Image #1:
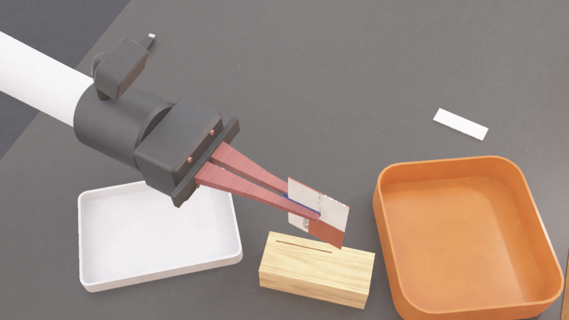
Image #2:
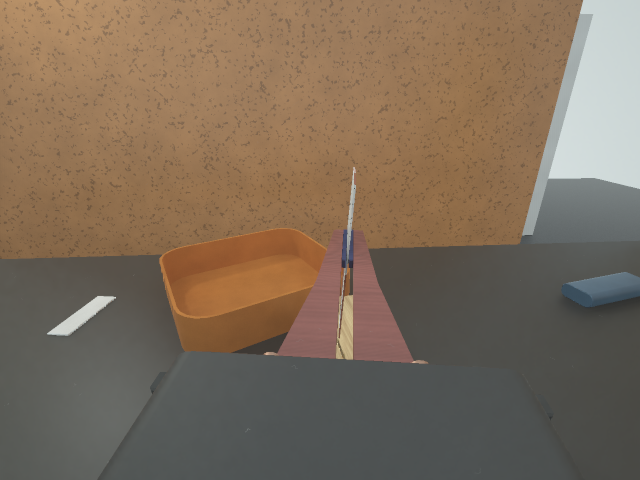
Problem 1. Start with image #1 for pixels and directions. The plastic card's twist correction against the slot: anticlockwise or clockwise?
The twist correction is anticlockwise.

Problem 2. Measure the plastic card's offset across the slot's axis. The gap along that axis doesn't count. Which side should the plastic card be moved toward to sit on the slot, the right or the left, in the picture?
left

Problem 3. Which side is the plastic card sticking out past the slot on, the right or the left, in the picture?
right

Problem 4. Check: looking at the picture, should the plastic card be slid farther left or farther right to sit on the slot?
Farther left

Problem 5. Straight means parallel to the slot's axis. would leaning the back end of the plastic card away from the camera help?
yes

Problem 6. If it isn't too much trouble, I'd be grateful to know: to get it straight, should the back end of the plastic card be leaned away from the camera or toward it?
Away

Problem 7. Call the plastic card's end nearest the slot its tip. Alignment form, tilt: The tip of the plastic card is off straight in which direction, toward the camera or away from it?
The tip is off straight by 4° away from the camera.

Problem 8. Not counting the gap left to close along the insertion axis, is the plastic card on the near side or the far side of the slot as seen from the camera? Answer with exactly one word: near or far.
near

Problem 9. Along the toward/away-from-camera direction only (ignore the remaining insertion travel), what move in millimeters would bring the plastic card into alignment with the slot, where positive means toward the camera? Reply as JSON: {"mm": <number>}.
{"mm": -1.4}
